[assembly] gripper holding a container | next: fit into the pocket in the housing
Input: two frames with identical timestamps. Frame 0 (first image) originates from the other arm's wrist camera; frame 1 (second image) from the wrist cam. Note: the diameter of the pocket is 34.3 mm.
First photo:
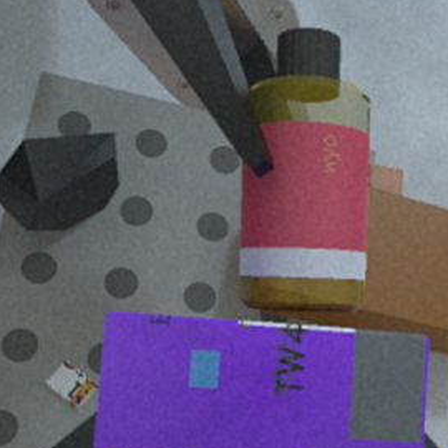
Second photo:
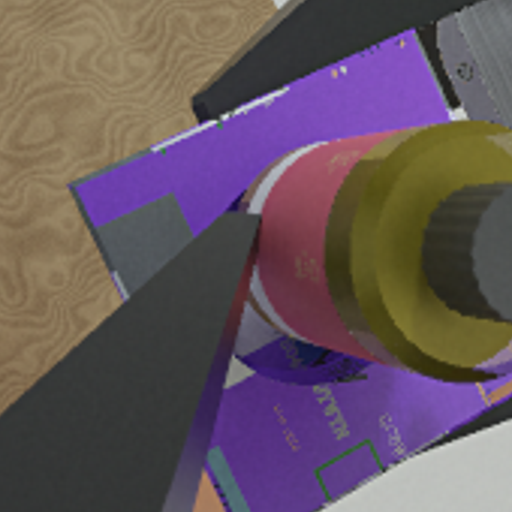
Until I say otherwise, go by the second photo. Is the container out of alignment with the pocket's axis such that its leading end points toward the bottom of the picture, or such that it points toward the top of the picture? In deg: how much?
Down, 1 degree
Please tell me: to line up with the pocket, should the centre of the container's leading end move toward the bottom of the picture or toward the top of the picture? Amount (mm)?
Down, 5.3 mm
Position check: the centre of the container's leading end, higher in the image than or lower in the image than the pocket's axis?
Higher
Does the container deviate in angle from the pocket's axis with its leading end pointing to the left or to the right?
Left
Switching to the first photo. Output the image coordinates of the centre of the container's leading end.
(301, 309)
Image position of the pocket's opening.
(280, 333)
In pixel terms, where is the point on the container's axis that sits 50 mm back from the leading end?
(307, 94)
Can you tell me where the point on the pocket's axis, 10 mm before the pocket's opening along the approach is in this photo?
(282, 292)
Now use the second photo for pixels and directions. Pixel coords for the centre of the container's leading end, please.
(324, 241)
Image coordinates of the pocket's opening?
(315, 274)
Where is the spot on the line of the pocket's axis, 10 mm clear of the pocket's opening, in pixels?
(328, 278)
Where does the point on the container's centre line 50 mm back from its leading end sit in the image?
(480, 250)
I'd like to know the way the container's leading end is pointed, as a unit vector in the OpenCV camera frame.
[-0.47, 0.09, 0.88]
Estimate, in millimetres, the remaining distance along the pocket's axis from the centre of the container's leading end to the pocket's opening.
6.0 mm
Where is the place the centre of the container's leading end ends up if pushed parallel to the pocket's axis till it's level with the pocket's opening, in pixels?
(316, 239)
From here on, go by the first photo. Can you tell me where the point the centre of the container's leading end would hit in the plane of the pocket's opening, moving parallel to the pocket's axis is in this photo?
(299, 334)
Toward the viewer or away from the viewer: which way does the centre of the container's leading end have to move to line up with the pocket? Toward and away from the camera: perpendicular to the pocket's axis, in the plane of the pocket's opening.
Away
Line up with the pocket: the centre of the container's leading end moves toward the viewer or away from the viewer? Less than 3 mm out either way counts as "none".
none
